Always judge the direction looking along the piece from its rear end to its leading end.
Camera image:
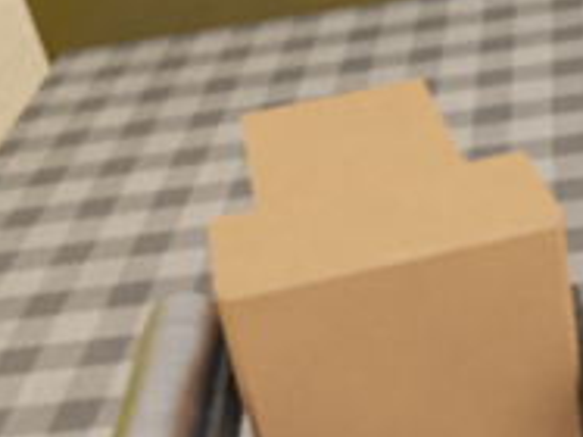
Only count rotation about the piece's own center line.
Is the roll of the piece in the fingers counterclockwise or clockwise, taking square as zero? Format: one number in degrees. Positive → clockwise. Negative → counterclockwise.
-8.0
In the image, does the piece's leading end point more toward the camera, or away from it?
Away
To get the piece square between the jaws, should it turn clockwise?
Yes
